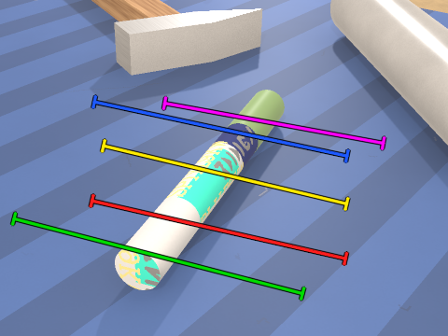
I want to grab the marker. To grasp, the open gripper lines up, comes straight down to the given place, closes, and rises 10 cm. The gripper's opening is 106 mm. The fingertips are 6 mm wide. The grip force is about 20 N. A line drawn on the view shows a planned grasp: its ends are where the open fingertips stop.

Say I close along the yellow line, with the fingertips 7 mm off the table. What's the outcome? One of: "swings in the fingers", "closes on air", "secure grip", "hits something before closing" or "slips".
secure grip
